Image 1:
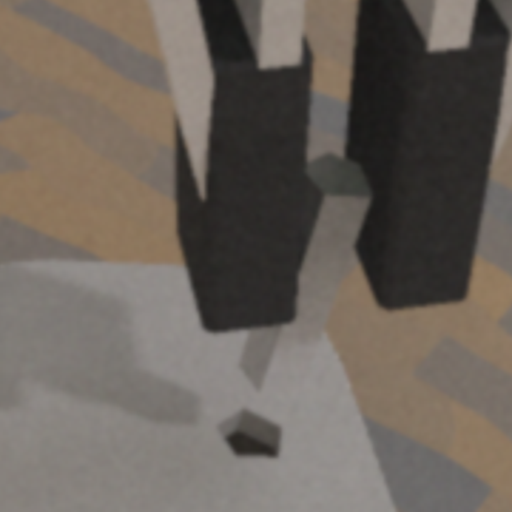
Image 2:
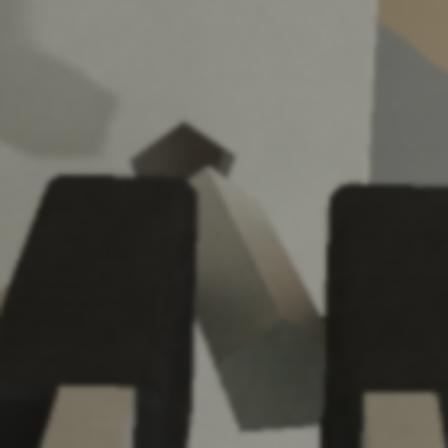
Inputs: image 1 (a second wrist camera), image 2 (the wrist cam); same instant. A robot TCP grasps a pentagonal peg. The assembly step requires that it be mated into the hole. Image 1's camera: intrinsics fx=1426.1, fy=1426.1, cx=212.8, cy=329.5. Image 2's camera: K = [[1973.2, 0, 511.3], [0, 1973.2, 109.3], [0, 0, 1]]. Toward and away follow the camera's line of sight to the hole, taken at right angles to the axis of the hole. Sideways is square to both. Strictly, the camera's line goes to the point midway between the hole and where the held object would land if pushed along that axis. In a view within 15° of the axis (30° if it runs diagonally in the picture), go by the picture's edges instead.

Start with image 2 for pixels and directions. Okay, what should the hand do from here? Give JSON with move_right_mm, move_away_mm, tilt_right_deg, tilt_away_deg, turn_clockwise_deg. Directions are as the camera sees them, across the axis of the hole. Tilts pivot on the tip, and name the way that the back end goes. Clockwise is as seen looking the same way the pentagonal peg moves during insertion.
{"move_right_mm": -0.1, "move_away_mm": -0.1, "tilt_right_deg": 0, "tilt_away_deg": 0, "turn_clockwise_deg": 0}
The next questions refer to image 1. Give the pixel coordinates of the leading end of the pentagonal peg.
x=273, y=373
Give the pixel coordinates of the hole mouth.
x=251, y=434
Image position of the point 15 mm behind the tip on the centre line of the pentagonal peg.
x=313, y=255
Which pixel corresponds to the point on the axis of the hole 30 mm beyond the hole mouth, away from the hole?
x=330, y=199
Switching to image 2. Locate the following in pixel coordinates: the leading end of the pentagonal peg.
x=206, y=219
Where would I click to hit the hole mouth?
x=183, y=173
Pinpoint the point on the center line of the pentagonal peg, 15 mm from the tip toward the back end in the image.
x=249, y=312
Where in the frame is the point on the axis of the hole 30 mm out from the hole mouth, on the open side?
x=269, y=356
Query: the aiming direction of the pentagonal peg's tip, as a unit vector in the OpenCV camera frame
[-0.30, -0.30, 0.91]
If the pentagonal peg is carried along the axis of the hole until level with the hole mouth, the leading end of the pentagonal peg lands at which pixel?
x=184, y=174
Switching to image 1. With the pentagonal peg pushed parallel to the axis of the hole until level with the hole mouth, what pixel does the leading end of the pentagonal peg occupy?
x=252, y=435
